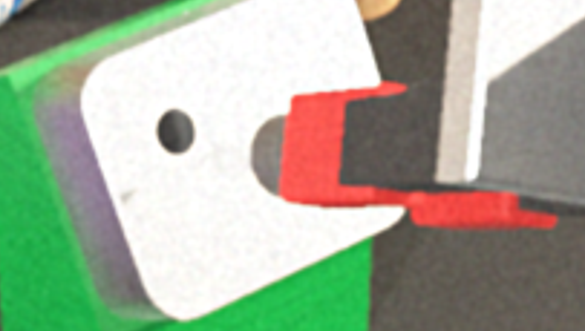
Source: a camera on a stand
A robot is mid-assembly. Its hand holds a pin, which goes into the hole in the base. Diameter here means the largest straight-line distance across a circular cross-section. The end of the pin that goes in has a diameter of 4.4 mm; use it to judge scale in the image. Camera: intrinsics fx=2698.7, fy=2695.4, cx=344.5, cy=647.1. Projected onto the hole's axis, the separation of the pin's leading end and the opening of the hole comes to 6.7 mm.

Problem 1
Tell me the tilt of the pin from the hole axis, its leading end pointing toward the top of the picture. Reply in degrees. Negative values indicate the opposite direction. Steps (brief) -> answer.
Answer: Leading end at (200, 161)
20 mm back along its center line: (274, 156)
If it were straight, that would be at (274, 156)
The difference has a component of 0.0 px toward the bottom of the picture
At about 7.37 px/mm, that's 0.0 / 7.37 = 0.0 mm
Its rear end leans asin(0.0 / 20) = 0° that way
Answer: 0
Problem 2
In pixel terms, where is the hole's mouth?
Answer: (176, 131)
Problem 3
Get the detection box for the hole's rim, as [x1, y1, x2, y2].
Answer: [154, 106, 197, 156]
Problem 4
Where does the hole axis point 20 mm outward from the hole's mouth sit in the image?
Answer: (248, 126)
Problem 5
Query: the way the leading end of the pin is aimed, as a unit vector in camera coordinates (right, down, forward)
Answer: [-0.55, -0.12, 0.82]
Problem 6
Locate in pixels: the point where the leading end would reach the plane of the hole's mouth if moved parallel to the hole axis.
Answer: (176, 162)
